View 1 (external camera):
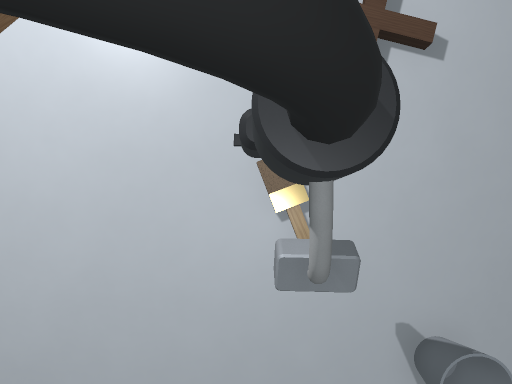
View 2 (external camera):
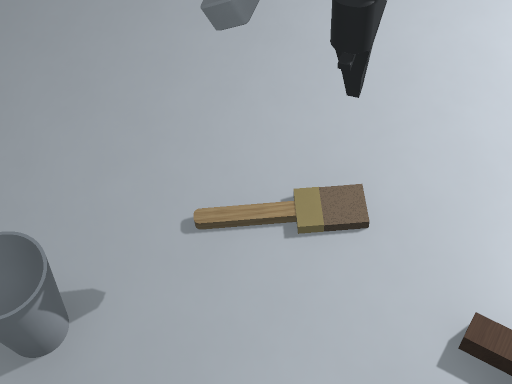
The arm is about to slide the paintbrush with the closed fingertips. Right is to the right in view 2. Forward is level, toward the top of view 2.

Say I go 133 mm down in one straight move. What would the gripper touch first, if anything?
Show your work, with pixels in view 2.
Path of the gripper's tip: (354, 92) to (345, 188)
Height above the table: 177 mm to 44 mm
Nothing is in the way.
Answer: Nothing
